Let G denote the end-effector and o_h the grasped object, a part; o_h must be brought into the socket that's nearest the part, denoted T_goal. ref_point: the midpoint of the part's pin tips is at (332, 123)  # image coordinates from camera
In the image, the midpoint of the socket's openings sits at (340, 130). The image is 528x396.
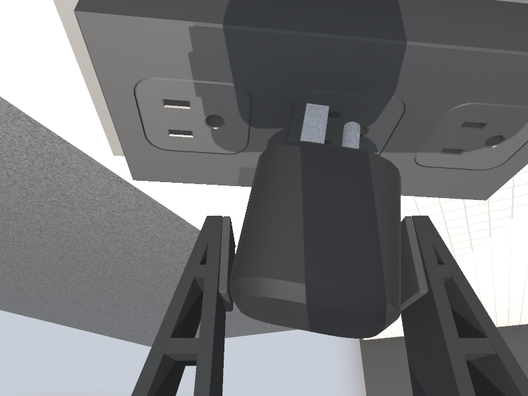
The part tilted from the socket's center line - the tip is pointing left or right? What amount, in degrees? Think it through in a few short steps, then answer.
Tip at (332, 123)
50 mm back along its center line: (311, 286)
If it were straight, that would be at (353, 287)
The difference has a component of 40.5 px left
At about 4.44 px/mm, that's 40.5 / 4.44 = 9.1 mm
Its rear end leans asin(9.1 / 50) = 10° that way, so its tip points right
So: Right, 10 deg
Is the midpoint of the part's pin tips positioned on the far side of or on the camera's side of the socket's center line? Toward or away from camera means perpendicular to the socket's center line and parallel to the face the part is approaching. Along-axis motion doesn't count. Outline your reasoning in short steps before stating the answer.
Tip at (332, 123), socket at (340, 130)
Gap along the axis ≈ 3.3 mm
Pushed straight in, it lands at (331, 115)
Its miss has a component of 17.1 px towards the camera
Scale that way ≈ 2.22 px/mm
Offset = 17.1 / 2.22 = 7.7 mm
So: Camera's side
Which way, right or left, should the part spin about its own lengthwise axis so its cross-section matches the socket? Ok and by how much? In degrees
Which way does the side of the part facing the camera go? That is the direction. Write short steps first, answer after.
Across its tip, its midline runs from (304, 119) to (360, 127)
Matched to the socket, that would run from (305, 117) to (359, 128)
So it's rolled about 5° left
So: Right, 5 deg
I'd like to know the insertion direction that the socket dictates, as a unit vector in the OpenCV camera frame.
[0.00, -0.85, 0.53]
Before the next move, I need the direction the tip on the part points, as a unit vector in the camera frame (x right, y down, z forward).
[0.18, -0.85, 0.49]
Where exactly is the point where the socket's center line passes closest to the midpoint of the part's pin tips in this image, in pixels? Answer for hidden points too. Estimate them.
(342, 138)
